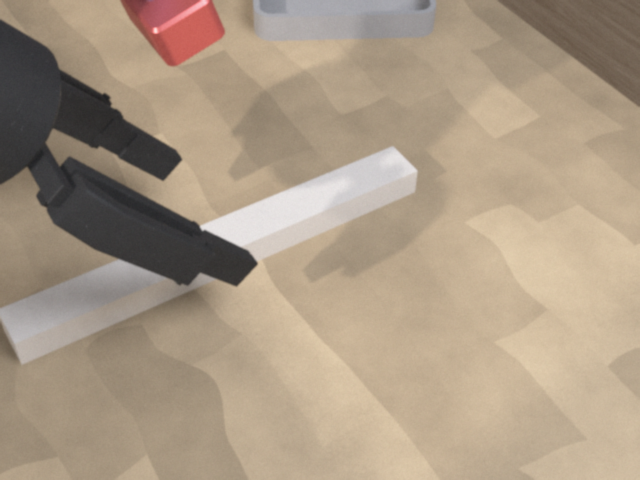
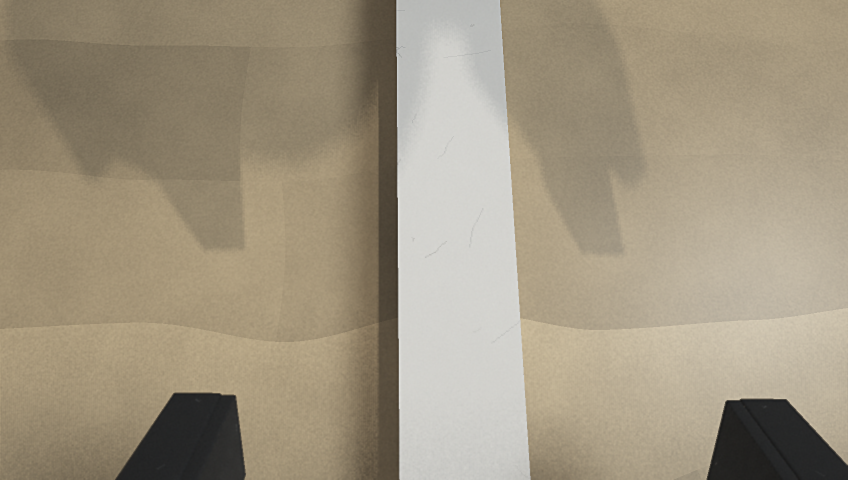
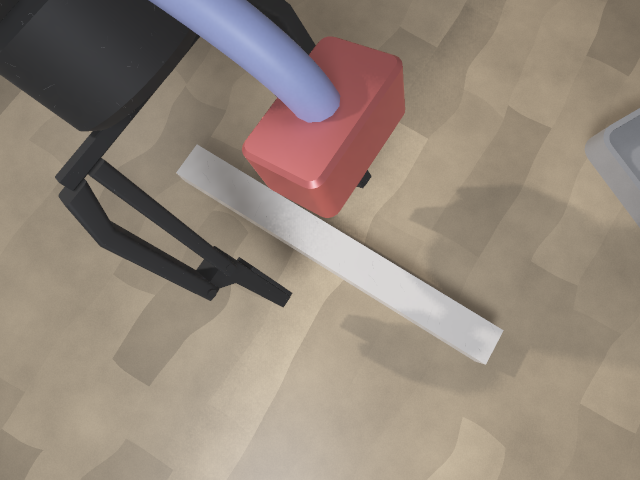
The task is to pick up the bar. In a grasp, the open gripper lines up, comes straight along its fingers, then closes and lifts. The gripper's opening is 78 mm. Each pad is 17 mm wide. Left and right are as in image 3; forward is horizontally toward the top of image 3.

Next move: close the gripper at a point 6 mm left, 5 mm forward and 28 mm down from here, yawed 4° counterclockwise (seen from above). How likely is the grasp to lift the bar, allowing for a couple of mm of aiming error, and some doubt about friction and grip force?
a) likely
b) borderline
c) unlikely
a
